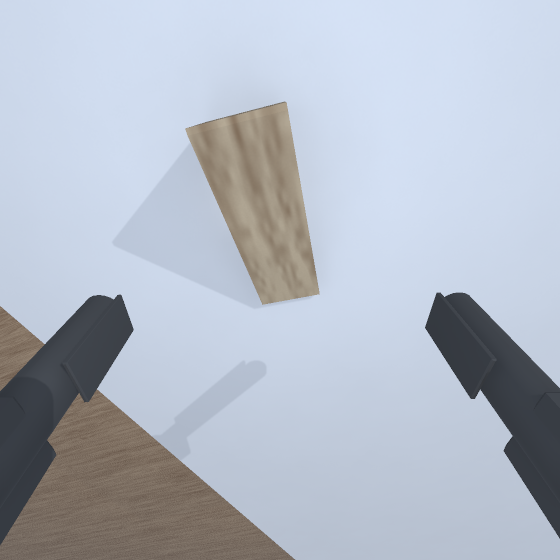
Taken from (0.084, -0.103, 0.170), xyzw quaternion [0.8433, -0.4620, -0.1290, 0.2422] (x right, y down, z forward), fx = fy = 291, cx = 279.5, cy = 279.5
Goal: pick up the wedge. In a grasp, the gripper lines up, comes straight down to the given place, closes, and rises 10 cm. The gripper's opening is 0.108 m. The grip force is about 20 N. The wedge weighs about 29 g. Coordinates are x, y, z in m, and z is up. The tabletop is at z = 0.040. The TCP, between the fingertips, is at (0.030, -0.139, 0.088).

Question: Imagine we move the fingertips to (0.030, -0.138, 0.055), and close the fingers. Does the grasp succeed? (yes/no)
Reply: no
